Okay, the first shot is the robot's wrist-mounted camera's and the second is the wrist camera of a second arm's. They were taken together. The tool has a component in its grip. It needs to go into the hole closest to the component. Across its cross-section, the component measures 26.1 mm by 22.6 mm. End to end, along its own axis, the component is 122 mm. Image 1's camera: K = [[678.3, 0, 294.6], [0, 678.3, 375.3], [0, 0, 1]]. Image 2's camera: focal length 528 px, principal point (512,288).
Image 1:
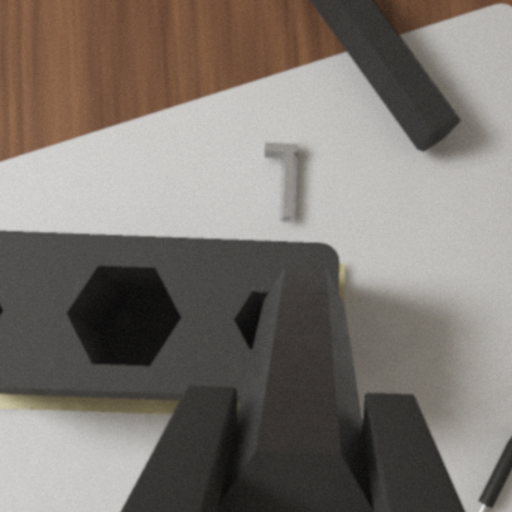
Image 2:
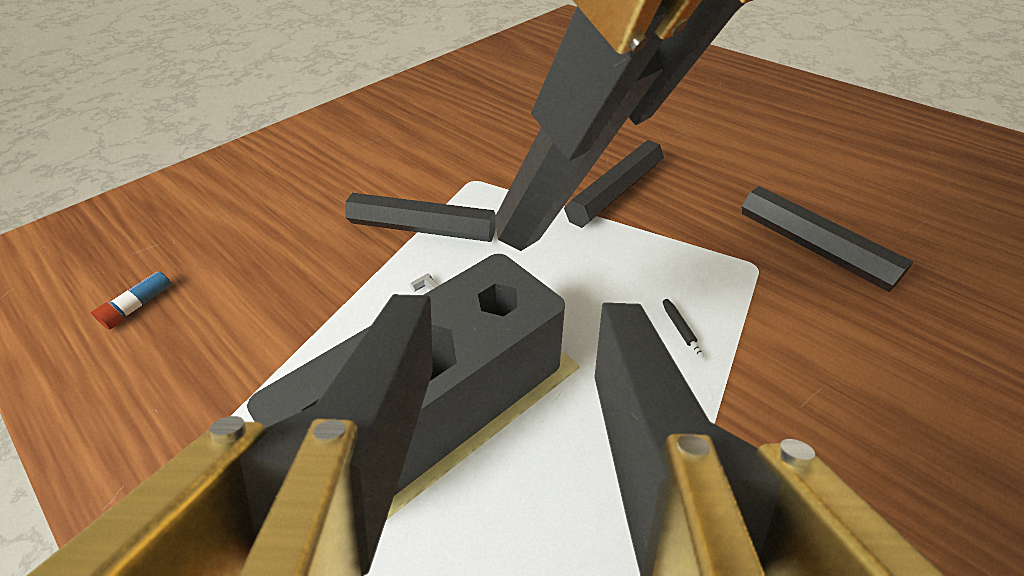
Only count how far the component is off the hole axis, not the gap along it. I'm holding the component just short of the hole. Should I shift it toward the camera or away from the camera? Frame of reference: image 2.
I should shift it toward the camera.

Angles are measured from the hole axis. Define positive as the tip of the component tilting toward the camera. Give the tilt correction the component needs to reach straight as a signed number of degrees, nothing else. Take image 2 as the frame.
22

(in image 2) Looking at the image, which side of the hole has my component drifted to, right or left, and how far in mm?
Right, 11 mm

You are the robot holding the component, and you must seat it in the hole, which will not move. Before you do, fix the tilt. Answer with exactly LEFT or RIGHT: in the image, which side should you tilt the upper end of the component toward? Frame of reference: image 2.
LEFT

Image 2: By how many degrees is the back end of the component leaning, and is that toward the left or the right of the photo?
16°, toward the right.
